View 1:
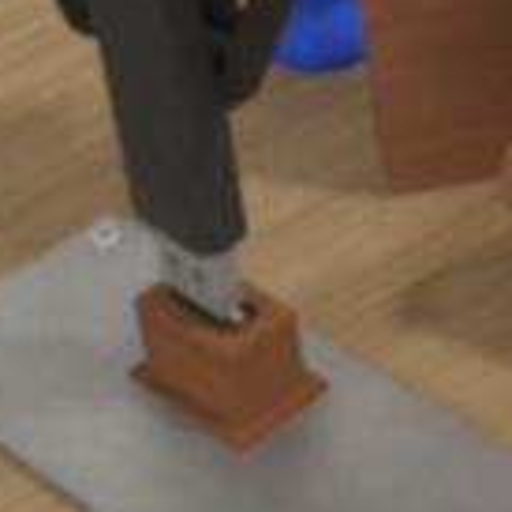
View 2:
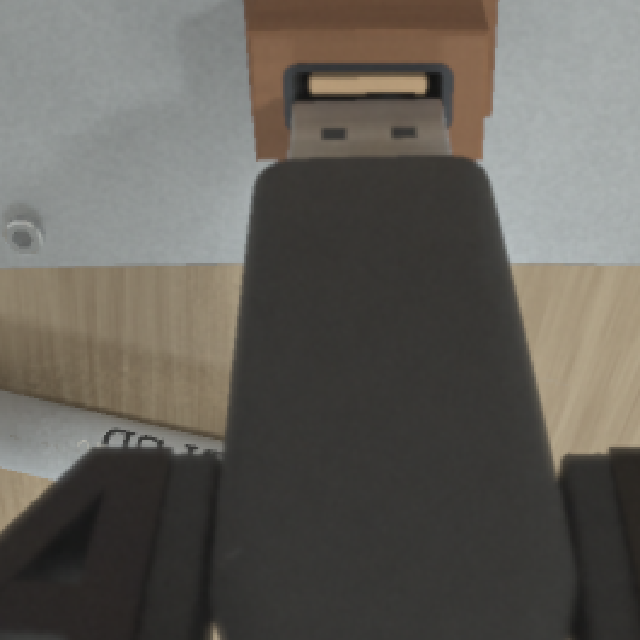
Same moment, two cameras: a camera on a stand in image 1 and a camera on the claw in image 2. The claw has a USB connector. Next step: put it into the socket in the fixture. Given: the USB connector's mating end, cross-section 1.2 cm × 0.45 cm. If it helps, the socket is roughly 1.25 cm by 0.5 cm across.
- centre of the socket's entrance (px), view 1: (212, 302)
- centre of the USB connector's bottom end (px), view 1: (204, 291)
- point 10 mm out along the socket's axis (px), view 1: (201, 243)
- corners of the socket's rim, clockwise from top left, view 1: (168, 293), (196, 275), (257, 311), (229, 330)
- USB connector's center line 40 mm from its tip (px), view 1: (157, 49)
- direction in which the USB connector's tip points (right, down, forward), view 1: [0.11, 0.74, 0.66]
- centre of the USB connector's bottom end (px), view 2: (367, 123)
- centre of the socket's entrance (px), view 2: (368, 98)
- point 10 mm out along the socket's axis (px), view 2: (365, 155)
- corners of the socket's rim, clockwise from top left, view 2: (291, 72), (443, 72), (442, 125), (294, 125)
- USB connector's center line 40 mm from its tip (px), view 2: (388, 508)
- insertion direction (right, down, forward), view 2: [0.00, -0.65, 0.76]
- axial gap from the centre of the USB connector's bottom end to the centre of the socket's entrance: 3 mm
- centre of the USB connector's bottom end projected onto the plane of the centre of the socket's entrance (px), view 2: (368, 109)
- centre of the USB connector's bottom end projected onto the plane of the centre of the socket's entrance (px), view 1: (207, 306)
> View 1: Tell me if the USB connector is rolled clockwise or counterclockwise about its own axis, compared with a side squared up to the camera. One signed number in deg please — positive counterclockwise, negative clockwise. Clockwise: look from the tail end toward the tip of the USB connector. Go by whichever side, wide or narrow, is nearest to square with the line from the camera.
34
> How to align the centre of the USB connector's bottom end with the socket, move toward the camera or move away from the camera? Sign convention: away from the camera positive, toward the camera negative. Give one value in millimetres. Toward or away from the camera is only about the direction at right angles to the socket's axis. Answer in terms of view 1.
1
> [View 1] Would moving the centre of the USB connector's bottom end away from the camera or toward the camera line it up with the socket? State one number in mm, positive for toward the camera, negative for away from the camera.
-1
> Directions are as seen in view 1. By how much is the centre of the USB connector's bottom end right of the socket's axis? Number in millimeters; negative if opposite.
-1
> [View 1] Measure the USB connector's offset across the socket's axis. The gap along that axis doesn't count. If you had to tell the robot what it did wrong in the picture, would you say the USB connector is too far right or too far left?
I'd say it's too far left.
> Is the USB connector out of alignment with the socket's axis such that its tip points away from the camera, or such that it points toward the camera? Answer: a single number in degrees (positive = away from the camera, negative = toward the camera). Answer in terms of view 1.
3
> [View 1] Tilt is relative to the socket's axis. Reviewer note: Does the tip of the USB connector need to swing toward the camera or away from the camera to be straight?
The tip needs to swing 3° toward the camera.
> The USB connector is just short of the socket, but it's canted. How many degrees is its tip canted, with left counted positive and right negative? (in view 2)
+3°
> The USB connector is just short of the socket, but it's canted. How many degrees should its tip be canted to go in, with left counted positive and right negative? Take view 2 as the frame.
-3°
